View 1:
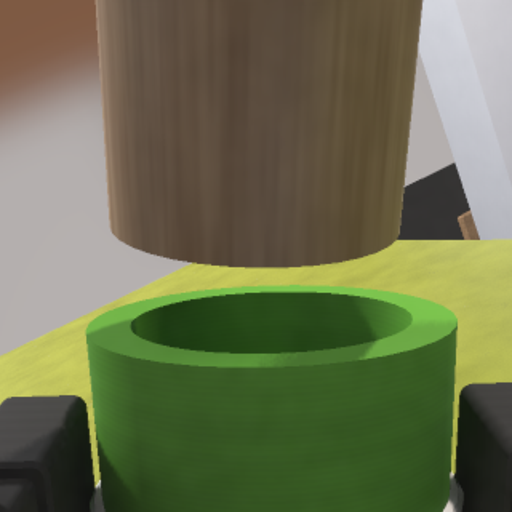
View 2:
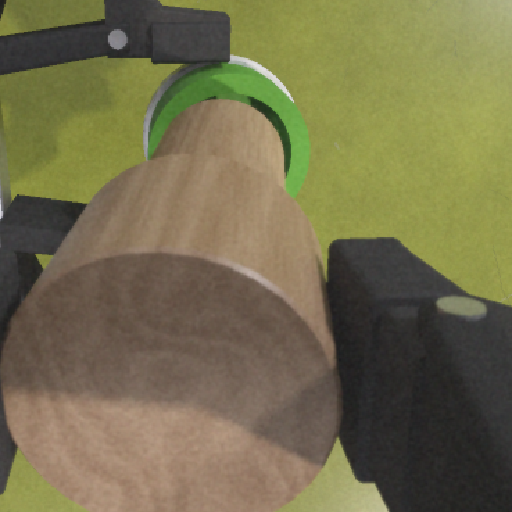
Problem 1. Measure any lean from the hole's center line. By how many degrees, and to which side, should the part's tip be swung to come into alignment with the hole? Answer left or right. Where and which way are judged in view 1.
3 degrees, right
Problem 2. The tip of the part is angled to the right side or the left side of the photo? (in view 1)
It is angled to the left side.
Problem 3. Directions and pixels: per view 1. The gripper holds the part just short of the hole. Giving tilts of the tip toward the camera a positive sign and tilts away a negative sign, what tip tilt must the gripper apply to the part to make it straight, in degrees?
+9°
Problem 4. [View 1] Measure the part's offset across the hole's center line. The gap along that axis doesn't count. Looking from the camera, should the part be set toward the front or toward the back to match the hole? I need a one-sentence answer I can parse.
It should be set toward the back.
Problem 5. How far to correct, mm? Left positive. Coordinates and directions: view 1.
-1 mm
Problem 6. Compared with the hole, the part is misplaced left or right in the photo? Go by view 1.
Left
